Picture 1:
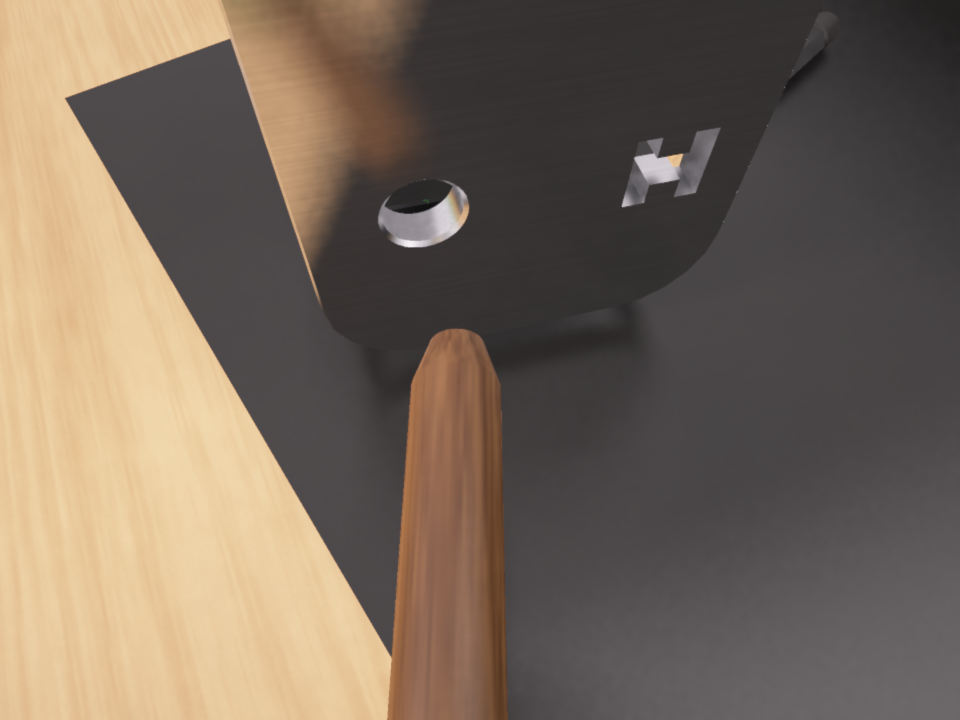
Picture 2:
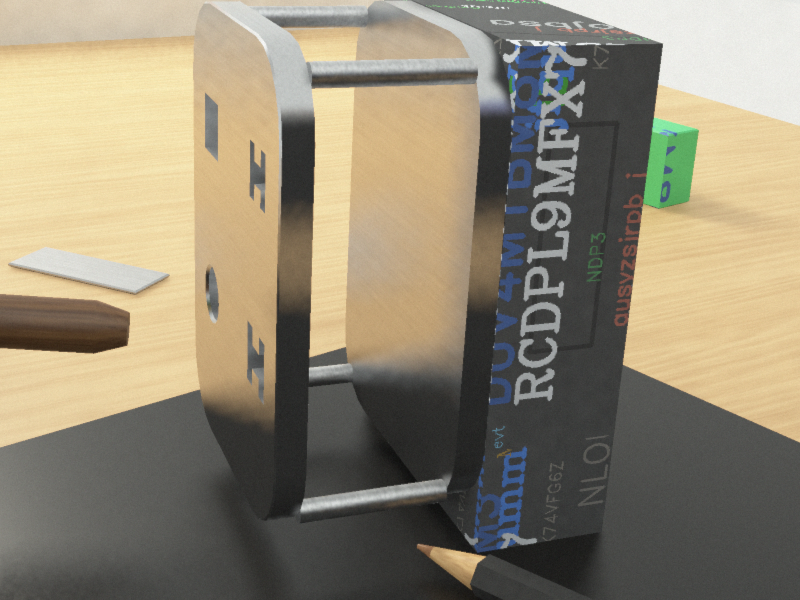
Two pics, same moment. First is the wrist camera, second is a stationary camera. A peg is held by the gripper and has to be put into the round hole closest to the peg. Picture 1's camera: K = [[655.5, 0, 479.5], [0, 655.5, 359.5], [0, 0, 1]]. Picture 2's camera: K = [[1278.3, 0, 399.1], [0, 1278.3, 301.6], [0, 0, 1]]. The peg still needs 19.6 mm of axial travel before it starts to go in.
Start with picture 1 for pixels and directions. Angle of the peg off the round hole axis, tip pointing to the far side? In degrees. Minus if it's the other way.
6
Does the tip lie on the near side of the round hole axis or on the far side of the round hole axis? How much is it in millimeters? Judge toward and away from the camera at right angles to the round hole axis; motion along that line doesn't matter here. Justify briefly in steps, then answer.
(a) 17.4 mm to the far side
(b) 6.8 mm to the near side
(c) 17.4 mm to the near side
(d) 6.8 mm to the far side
Picture 1: tip at (457, 345), round hole at (424, 215)
Picture 2: tip at (128, 328), round hole at (211, 293)
Let g be the gap along the axis, d the offset away from picture 1's camera, and s the offset to the right in picture 1
s ≈ -0.9 mm
In picture 1 it looks 18.9 mm out along the axis: 0.72 g + 0.69 d = 18.9
In picture 2 it looks 6.4 mm across the axis (down is positive): 0.97 d + 0.24 s = 6.4
Solving: g = 19.7 mm, d = 6.8 mm
=> d
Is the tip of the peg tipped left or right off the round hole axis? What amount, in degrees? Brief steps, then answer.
Tip at (457, 345)
30 mm back along its center line: (451, 549)
If it were straight, that would be at (516, 546)
The difference has a component of 61.9 px left
At about 8.37 px/mm, that's 61.9 / 8.37 = 7.4 mm
Its back end leans asin(7.4 / 30) = 14° that way, so its tip points right
=> 14° right
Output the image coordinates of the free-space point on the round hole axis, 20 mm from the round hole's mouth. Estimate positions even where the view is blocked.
(455, 320)
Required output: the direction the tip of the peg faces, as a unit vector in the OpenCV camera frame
[0.00, -0.82, 0.57]
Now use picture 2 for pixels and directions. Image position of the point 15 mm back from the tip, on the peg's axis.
(61, 324)
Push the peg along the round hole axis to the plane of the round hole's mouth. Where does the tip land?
(212, 321)
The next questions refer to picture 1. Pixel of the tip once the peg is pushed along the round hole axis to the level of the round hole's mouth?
(427, 245)
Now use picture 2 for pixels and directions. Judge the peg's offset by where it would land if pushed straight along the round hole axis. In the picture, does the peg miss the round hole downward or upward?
It misses downward in the picture.
